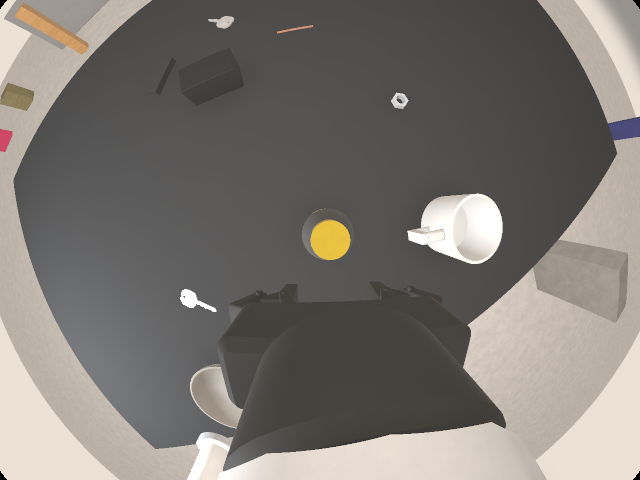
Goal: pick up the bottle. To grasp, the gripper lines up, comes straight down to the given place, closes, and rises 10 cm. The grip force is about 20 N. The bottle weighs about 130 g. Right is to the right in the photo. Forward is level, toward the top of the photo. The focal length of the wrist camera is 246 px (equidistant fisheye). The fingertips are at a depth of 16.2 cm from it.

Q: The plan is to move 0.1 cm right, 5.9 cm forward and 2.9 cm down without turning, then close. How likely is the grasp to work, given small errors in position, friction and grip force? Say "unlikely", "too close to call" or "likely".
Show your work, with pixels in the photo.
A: Open fingertips: (300, 206) and (363, 205)
Their height above the table: 12.1 cm
Way in: clear.
Between the pads: nothing. They close 0.4 cm to the side of it.
Answer: unlikely
